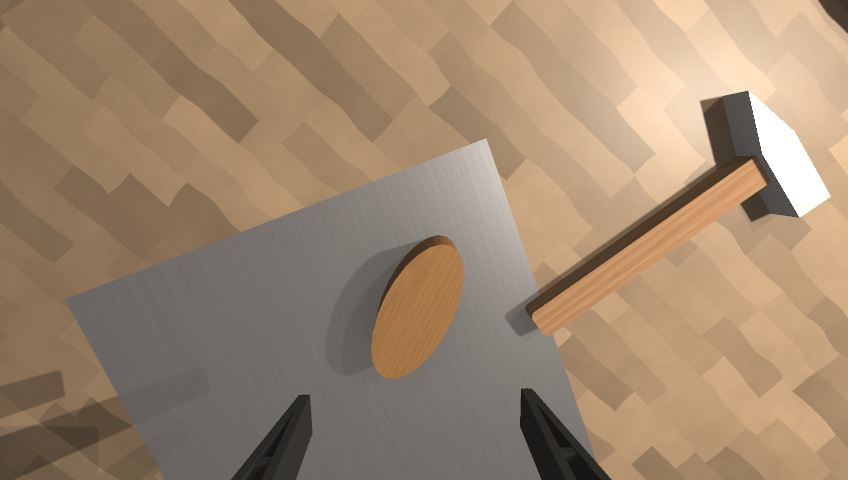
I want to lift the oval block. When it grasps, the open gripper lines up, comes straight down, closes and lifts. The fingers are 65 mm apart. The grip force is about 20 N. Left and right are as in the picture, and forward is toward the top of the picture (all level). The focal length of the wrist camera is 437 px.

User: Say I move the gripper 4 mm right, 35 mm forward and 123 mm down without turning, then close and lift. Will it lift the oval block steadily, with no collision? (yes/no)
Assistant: no

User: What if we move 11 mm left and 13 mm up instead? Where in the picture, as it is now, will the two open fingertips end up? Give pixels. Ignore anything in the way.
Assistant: (261, 442) and (493, 435)

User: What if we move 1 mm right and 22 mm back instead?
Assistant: (316, 477) and (519, 470)

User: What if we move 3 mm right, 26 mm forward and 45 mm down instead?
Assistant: (341, 290) and (503, 286)

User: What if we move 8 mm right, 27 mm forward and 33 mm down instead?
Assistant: (349, 296) and (523, 292)

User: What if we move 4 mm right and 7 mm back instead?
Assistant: (323, 433) and (530, 426)

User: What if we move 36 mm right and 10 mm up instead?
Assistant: (428, 430) and (649, 423)
